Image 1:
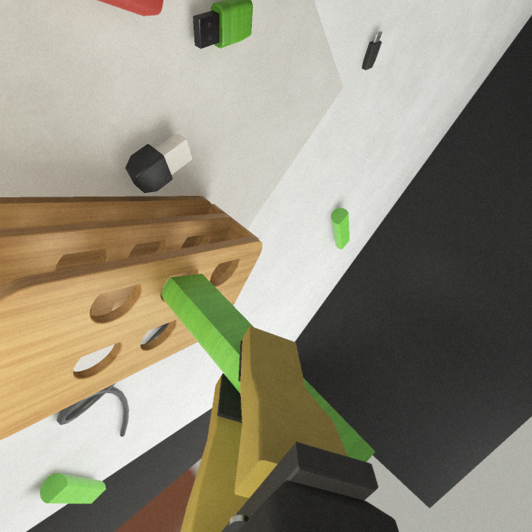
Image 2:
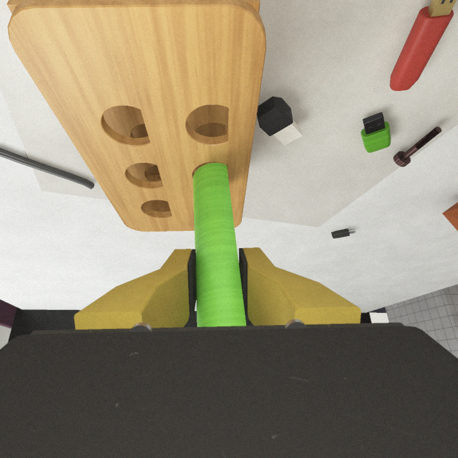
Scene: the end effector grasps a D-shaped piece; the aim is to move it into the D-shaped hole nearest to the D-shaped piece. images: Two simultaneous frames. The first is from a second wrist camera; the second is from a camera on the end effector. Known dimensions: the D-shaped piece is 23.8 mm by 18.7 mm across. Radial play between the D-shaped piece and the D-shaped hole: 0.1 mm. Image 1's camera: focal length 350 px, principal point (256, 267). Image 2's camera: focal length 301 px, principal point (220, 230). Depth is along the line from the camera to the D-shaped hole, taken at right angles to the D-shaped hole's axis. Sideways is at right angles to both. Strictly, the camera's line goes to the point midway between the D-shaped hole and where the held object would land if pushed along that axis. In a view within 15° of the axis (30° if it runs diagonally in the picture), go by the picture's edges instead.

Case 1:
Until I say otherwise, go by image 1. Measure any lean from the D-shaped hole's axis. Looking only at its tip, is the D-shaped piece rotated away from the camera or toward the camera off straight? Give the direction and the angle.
Away from the camera, 9°

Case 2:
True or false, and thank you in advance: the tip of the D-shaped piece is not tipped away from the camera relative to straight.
False
